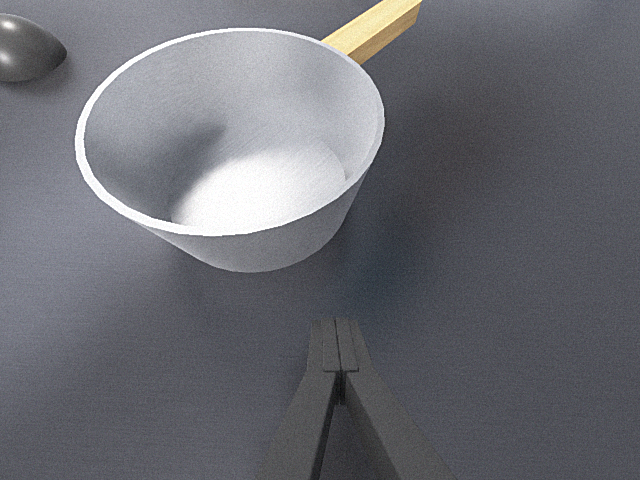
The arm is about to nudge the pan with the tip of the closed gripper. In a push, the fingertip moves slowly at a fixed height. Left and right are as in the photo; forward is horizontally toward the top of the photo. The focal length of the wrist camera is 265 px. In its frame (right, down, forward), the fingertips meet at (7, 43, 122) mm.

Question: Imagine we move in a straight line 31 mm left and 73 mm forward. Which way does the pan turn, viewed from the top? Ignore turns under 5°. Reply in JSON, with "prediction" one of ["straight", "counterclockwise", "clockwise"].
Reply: {"prediction": "straight"}

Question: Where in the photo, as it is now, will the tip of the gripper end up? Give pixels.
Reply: (278, 201)

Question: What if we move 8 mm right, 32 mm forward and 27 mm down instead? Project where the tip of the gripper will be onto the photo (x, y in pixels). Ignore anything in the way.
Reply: (343, 284)

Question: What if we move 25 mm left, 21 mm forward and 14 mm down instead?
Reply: (285, 296)

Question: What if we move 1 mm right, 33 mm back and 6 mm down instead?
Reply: (337, 415)

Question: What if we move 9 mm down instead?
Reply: (332, 335)

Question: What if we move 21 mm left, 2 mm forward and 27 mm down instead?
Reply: (292, 335)
